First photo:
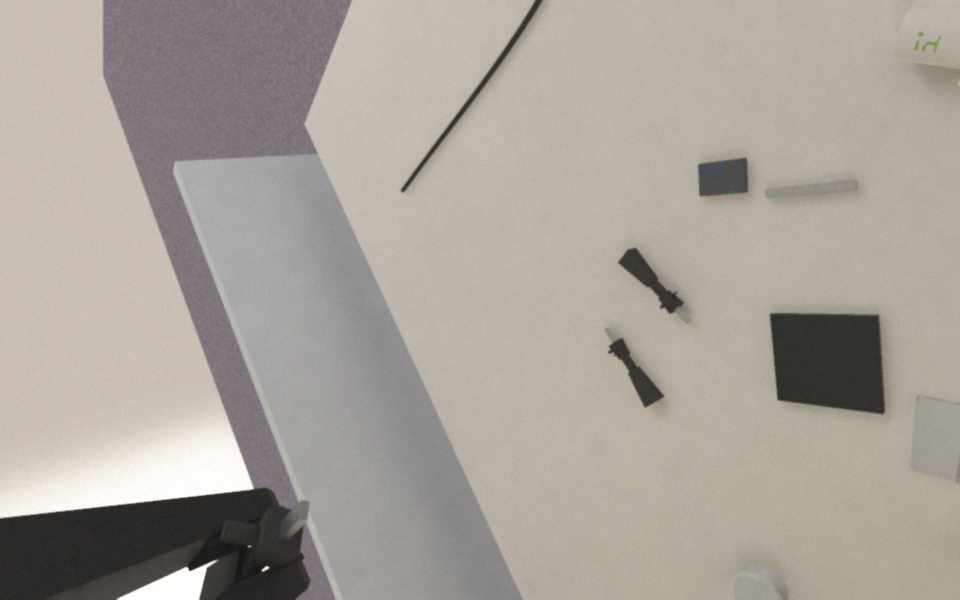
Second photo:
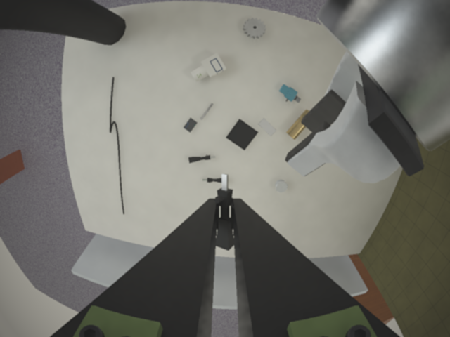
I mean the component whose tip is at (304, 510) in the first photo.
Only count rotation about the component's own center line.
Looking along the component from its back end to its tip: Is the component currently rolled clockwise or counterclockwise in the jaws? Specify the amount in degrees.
Counterclockwise, 32°
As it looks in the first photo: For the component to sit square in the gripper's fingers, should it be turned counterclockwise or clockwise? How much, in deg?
Counterclockwise, 32°
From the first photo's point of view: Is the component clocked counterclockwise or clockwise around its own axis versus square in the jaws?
Clockwise
